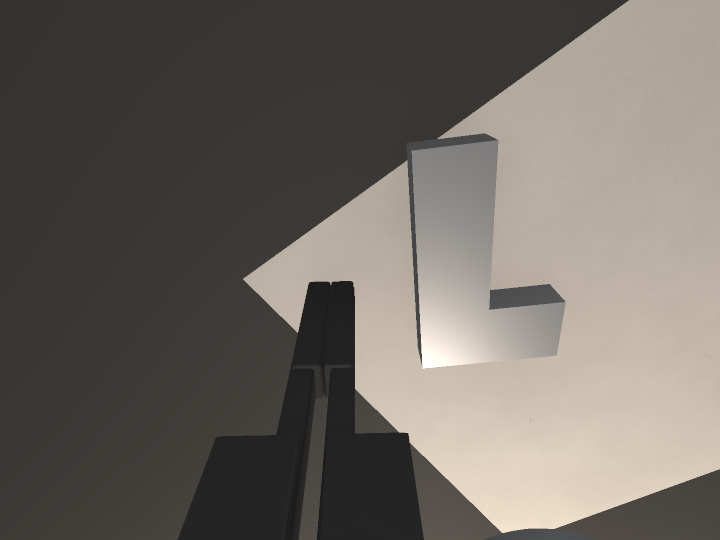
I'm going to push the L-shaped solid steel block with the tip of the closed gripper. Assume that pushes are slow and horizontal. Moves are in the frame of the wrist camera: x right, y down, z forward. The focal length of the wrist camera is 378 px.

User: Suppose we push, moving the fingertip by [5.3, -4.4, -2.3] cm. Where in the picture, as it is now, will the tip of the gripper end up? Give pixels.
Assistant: [498, 157]

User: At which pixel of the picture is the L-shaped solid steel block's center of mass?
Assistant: [467, 279]

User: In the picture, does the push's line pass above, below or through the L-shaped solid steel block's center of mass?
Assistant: Above it

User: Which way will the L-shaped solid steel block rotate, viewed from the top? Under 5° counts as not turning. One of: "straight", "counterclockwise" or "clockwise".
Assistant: clockwise

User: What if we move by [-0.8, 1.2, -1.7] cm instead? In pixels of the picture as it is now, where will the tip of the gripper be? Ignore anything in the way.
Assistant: [301, 336]

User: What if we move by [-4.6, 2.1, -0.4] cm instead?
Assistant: [200, 356]

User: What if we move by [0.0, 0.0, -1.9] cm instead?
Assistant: [327, 300]
